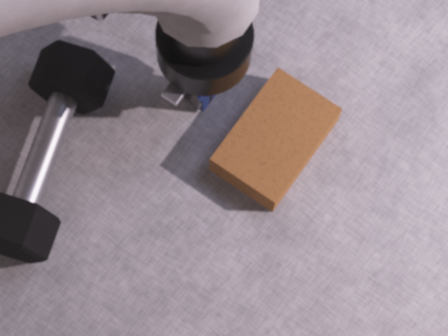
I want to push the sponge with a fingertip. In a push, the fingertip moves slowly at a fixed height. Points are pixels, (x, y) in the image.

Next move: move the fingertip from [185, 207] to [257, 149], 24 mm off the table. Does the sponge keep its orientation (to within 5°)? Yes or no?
Yes
